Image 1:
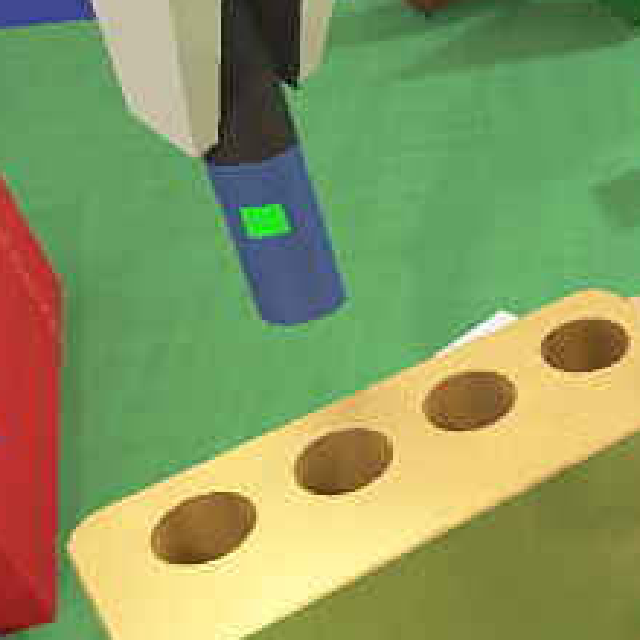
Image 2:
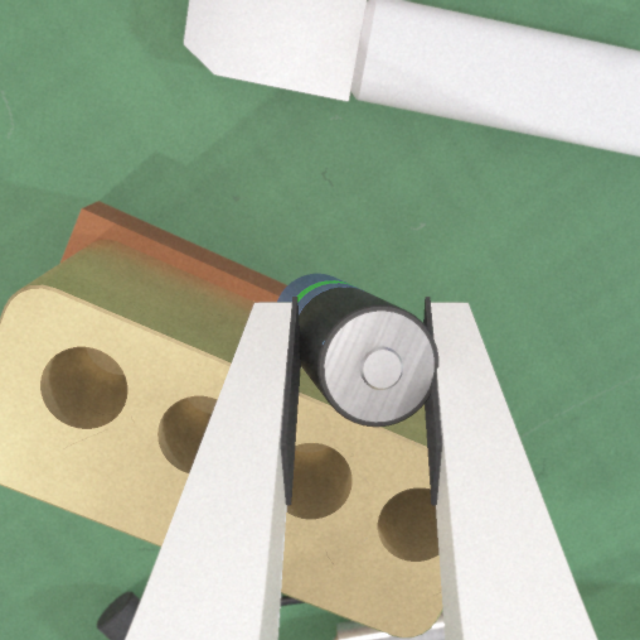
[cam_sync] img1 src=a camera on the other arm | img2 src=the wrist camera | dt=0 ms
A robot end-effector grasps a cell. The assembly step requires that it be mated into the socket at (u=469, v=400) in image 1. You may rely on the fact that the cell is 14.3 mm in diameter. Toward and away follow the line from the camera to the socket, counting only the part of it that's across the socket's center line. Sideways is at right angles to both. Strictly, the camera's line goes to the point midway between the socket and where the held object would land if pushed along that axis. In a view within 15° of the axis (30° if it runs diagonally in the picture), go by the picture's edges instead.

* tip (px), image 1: [304, 306]
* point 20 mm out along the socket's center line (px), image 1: [440, 294]
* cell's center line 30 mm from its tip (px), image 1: [242, 122]
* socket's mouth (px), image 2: [311, 481]
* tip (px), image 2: [316, 316]
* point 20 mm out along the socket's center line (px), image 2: [312, 528]
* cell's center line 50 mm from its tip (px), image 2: [380, 367]
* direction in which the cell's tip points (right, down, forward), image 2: [-0.19, -0.17, 0.97]
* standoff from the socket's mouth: 8 mm
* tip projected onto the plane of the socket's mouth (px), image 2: [316, 306]
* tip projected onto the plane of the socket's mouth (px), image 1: [319, 345]
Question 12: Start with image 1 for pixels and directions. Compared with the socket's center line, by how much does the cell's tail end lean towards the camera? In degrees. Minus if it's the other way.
-9
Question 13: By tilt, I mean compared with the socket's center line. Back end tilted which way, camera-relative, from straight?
Away from the camera.
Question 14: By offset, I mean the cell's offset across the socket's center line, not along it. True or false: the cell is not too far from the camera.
False
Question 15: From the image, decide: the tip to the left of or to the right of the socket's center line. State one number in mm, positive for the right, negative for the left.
-20
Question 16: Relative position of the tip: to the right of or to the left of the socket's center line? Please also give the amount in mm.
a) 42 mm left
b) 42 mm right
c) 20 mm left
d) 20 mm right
c
